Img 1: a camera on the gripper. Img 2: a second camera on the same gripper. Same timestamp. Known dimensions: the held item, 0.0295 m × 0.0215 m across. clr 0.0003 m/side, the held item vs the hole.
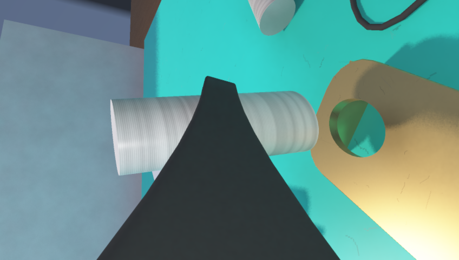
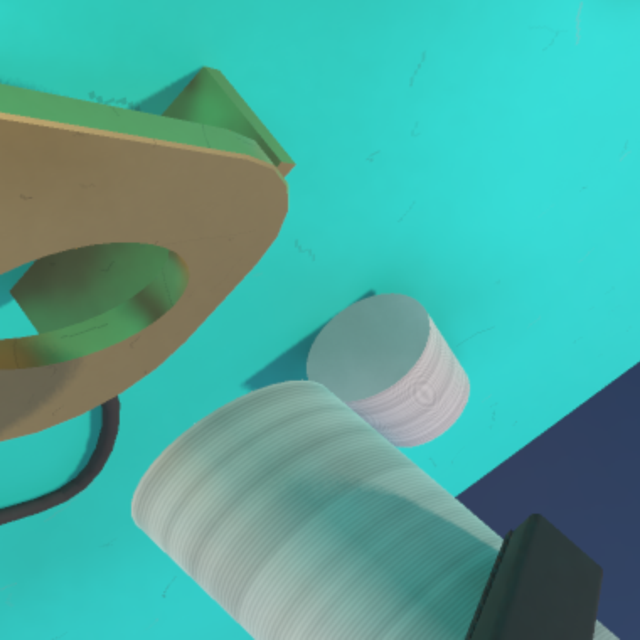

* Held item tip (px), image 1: (294, 120)
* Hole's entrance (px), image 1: (354, 127)
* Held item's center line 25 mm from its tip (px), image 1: (234, 125)
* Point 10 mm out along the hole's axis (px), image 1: (336, 124)
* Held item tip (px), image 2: (242, 455)
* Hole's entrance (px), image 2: (77, 306)
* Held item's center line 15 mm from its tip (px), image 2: (332, 536)
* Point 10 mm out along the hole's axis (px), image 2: (123, 369)
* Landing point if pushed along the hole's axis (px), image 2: (122, 292)
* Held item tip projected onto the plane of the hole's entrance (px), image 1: (344, 127)

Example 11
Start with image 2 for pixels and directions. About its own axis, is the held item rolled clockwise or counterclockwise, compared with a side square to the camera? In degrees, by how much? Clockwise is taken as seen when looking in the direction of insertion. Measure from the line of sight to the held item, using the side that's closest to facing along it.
33° counterclockwise

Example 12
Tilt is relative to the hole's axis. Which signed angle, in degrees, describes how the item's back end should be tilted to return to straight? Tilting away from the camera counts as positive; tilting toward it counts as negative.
+7°

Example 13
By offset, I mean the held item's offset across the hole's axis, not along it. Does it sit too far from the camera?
Yes.

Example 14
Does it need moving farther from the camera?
No.

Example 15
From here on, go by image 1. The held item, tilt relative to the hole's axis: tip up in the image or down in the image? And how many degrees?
11° up

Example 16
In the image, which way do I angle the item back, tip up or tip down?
Tip down

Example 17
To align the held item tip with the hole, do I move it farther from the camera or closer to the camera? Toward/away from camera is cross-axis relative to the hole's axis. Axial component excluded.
Closer

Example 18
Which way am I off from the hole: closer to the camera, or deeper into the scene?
Deeper into the scene.
